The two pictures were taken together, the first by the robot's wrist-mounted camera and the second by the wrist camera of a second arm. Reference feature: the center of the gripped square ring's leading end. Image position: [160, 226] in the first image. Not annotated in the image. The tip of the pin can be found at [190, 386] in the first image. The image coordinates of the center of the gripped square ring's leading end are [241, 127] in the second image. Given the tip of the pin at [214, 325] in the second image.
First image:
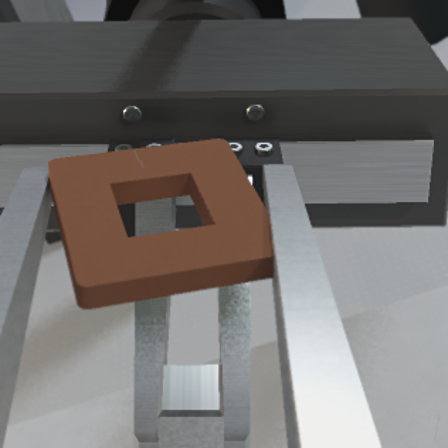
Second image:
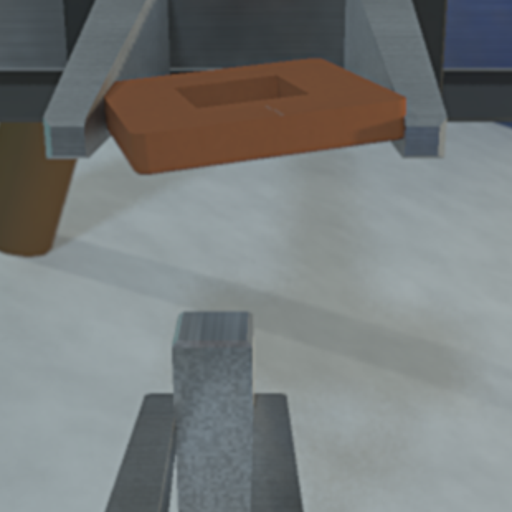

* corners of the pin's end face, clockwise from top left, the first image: [164, 365], [217, 364], [219, 409], [162, 410]
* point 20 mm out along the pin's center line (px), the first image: [188, 298]
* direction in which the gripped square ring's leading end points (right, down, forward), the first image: [-0.05, 0.87, 0.48]
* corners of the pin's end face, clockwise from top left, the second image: [183, 311], [248, 311], [247, 339], [177, 339]
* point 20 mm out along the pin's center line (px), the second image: [211, 187]
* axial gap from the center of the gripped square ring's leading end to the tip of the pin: 29 mm
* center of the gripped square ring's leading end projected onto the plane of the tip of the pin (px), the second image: [244, 344]
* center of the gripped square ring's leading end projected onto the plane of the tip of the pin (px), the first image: [166, 358]

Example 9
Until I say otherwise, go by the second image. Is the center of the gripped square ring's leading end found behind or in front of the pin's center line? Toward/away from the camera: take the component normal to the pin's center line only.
in front

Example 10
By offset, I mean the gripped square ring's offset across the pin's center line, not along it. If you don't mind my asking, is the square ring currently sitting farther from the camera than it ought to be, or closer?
closer

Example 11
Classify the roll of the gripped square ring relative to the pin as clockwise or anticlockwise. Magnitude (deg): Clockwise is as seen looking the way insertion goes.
anticlockwise, 16.3°

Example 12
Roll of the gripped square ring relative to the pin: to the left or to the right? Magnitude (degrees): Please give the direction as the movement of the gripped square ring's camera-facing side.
right, 16.3°

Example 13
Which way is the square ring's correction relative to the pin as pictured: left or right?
Left

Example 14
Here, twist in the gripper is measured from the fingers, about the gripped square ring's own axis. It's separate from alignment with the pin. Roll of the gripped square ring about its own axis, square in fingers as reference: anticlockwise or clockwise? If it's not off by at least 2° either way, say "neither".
anticlockwise

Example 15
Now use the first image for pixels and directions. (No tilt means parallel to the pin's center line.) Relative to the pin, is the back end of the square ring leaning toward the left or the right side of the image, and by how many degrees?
Toward the right side, 3.7 degrees
